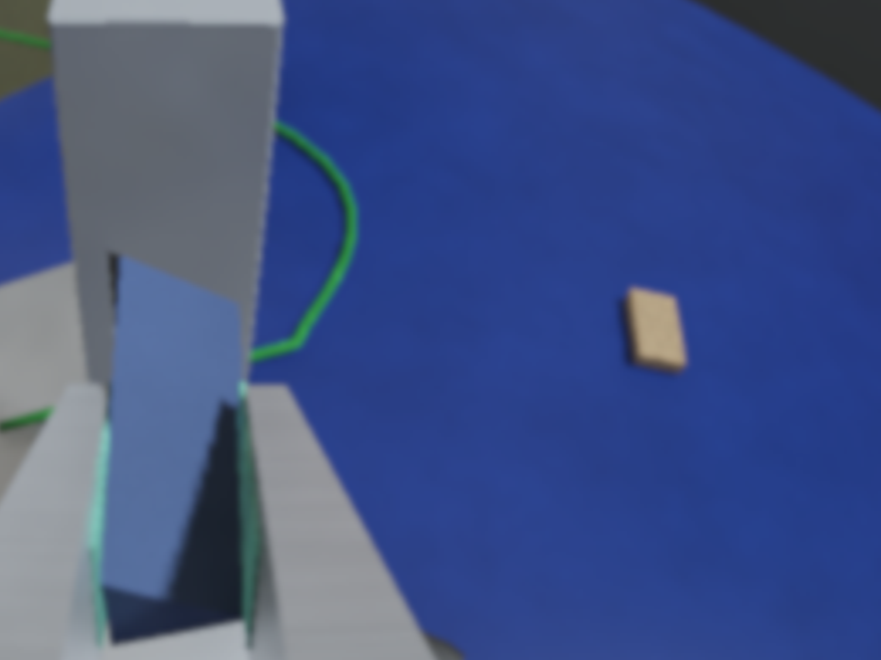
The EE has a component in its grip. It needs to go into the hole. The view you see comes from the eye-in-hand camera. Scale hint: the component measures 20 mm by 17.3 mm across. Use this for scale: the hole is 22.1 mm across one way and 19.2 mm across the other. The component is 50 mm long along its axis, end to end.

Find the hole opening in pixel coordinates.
(145, 294)

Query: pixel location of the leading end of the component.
(162, 303)

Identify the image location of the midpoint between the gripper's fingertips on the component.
(176, 431)

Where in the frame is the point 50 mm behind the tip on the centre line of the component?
(154, 617)

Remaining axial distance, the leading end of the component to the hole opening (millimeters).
20.9 mm

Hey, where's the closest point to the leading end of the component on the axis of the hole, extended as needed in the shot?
(141, 384)

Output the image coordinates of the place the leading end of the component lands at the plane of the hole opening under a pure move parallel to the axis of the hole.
(164, 211)

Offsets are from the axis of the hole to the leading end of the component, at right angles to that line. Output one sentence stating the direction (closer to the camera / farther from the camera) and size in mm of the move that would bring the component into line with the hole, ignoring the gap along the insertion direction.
Move it 20.4 mm farther from the camera.

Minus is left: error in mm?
2.9 mm

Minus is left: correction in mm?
-2.9 mm
